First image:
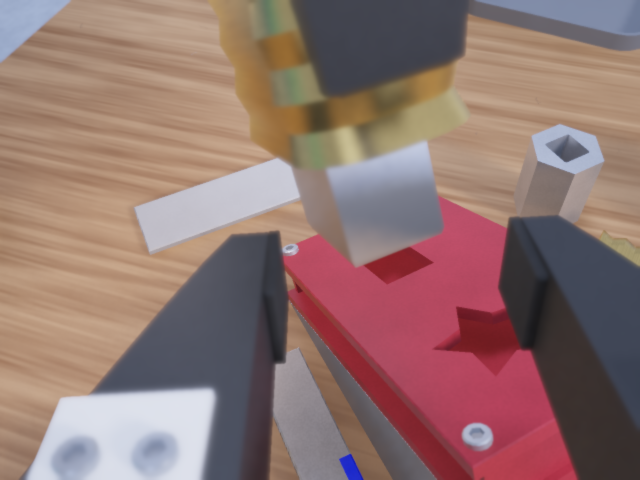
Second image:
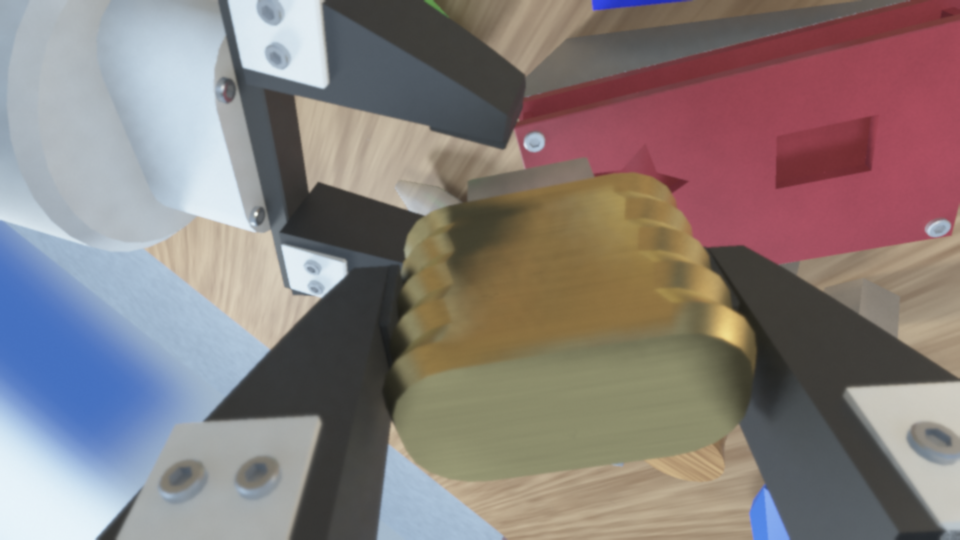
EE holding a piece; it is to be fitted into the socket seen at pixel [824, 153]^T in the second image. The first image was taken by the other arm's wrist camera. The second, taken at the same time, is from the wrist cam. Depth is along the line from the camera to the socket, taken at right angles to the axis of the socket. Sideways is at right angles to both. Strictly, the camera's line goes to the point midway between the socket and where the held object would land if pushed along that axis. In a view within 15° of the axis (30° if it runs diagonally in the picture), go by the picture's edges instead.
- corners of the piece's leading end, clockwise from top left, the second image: (470, 179), (583, 157), (589, 219), (485, 238)
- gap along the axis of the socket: 57.9 mm
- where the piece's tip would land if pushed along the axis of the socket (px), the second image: (532, 100)
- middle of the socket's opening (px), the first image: (390, 258)
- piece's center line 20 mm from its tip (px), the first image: (342, 120)
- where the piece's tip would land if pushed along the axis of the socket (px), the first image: (424, 459)
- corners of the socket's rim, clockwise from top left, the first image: (351, 255), (394, 236), (434, 262), (387, 284)
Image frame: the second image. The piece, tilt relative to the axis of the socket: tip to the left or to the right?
left
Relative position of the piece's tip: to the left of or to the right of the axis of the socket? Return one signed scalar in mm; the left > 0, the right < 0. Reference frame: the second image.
65.4
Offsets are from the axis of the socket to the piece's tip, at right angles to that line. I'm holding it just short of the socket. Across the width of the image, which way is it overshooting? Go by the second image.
To the left.
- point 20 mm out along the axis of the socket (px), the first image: (379, 208)
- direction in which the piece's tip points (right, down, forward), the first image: [0.26, 0.89, 0.36]
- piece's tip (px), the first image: (371, 230)
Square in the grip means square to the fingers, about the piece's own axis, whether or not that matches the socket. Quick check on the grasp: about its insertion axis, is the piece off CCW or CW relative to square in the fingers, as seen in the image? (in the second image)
CCW
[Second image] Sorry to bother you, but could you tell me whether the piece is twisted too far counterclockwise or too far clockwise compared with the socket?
Clockwise
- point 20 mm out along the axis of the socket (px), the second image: (854, 186)
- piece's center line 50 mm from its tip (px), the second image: (563, 373)
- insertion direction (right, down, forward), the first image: [0.24, 0.86, 0.44]
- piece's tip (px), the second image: (531, 200)
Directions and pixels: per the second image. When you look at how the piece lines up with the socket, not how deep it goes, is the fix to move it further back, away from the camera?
Yes
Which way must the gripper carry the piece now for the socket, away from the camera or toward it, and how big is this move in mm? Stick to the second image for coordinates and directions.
Away from the camera, 62.1 mm.
